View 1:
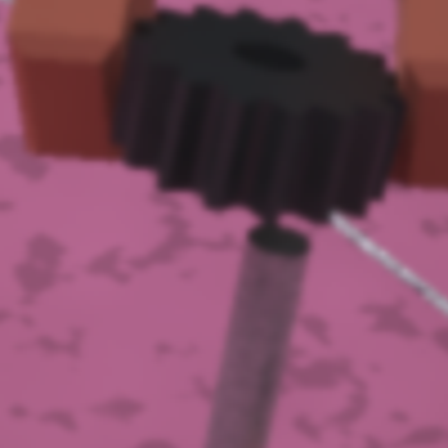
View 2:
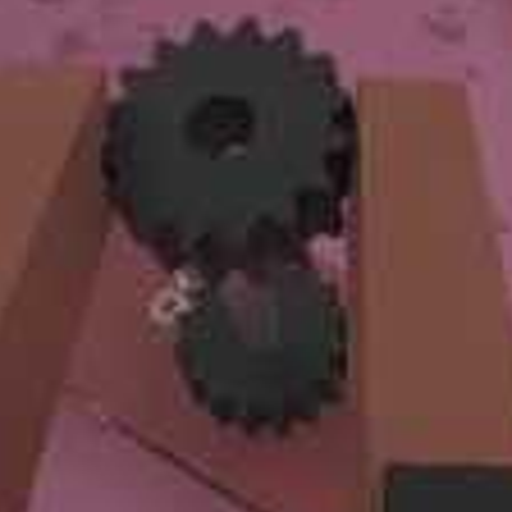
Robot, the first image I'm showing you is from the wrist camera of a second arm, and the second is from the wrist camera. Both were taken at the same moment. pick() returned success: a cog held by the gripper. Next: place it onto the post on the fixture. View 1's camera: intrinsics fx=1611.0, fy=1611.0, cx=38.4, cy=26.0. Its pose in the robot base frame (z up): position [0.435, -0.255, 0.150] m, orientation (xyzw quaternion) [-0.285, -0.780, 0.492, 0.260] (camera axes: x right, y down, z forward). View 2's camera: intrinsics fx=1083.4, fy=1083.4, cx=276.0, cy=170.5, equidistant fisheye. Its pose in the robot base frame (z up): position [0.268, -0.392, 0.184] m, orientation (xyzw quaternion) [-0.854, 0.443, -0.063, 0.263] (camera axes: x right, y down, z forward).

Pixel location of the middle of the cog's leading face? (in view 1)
(246, 159)
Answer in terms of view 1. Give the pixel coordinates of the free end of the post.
(278, 239)
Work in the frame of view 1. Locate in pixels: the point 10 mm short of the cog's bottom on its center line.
(266, 70)
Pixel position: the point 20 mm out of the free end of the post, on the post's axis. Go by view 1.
(315, 65)
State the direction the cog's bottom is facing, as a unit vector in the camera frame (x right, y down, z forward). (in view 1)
[-0.16, 0.93, 0.34]
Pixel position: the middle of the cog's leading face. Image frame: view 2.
(240, 175)
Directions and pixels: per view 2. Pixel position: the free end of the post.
(211, 201)
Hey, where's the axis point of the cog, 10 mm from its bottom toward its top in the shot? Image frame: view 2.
(223, 132)
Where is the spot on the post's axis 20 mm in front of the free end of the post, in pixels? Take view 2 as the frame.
(179, 112)
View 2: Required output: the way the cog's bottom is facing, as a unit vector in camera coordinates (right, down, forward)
[0.16, 0.47, 0.87]
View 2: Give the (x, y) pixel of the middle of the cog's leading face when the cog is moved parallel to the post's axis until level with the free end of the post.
(250, 207)
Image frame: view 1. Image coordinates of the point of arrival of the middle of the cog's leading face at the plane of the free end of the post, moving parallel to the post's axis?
(233, 225)
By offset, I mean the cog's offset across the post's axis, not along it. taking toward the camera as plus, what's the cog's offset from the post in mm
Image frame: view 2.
+2.7 mm
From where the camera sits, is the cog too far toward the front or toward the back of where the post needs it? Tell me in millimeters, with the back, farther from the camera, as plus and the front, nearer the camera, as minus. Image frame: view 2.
-2.7 mm
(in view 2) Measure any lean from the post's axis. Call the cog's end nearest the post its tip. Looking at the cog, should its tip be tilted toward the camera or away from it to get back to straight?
toward
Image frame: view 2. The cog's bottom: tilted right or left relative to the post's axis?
Right
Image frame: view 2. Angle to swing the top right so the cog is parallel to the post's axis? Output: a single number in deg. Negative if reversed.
2.6
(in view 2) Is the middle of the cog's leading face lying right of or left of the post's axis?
Right
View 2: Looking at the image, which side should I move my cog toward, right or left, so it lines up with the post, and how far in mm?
Left, 4.2 mm
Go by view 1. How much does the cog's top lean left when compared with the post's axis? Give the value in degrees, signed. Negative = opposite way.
-1.7
